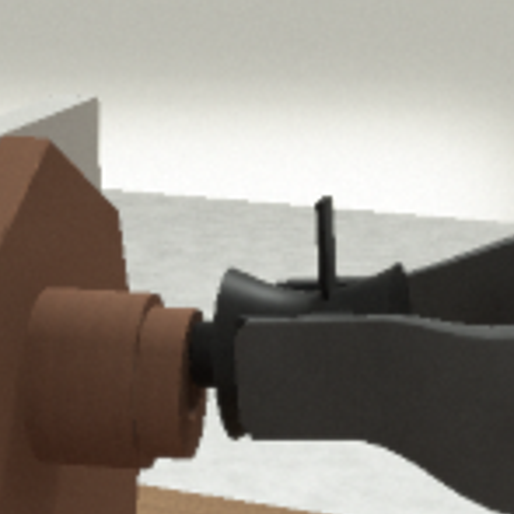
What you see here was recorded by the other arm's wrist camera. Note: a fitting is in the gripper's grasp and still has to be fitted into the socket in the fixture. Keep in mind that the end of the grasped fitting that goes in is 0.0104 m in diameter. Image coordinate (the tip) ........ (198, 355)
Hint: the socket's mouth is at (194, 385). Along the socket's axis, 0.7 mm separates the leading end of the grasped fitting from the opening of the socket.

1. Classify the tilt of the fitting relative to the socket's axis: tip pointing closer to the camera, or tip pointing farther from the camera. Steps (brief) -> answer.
If it were straight, the fitting would be seen about 79° from end-on
It's seen about 74° from end-on
Its rear end leans 79 - 74 = 5° closer to the camera, so its tip points farther from the camera
So: Farther
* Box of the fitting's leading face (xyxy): [189, 322, 206, 387]
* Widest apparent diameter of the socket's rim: 68 px
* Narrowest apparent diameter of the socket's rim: 13 px
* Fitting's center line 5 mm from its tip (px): (229, 354)
